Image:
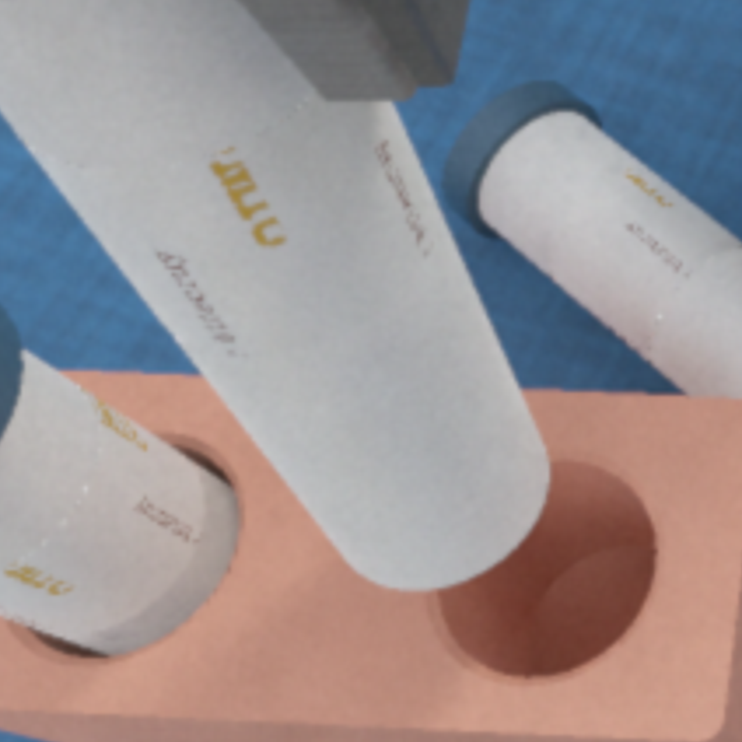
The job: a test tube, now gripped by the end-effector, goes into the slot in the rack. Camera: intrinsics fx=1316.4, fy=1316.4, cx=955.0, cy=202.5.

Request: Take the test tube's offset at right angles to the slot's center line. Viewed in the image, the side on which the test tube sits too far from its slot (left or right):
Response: Left
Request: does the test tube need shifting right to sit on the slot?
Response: yes
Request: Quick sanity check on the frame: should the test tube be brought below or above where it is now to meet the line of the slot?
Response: Below
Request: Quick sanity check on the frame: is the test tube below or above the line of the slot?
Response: Above
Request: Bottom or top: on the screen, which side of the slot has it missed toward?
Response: top
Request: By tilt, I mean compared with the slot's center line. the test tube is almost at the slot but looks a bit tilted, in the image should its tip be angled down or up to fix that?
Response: its tip should be angled up.
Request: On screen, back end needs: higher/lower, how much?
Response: Lower, 10°
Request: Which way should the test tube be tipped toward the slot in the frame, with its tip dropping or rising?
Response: rising
